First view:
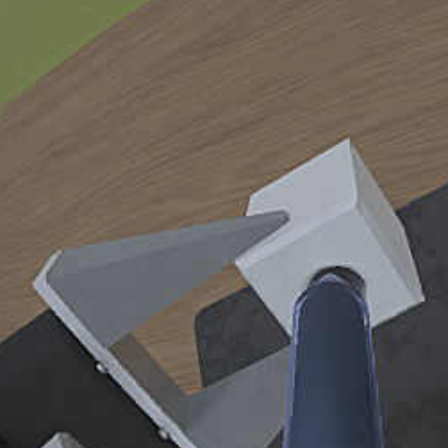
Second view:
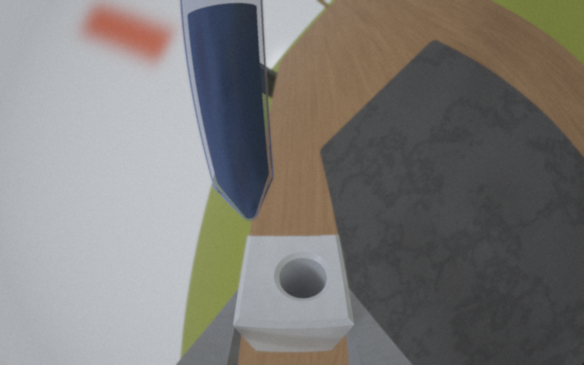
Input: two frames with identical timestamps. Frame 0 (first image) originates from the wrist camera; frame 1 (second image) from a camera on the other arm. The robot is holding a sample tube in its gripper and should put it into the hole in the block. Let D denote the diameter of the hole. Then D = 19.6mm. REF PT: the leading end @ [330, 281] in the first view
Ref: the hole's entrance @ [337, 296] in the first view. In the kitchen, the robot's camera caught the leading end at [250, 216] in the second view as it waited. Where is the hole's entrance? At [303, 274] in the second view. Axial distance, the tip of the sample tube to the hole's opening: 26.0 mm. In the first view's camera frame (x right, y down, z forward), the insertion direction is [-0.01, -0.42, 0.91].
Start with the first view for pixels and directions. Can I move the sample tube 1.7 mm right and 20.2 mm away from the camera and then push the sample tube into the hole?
Yes. It's already straight, so go ahead.
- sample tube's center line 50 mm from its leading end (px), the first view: [332, 402]
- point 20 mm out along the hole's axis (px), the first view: [339, 331]
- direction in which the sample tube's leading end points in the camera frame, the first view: [0.00, -0.42, 0.91]
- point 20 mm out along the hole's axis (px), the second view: [305, 245]
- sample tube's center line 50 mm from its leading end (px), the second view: [226, 59]
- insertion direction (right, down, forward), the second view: [0.02, 0.81, 0.58]
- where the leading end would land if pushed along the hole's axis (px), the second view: [259, 258]
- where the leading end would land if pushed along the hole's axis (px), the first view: [328, 239]
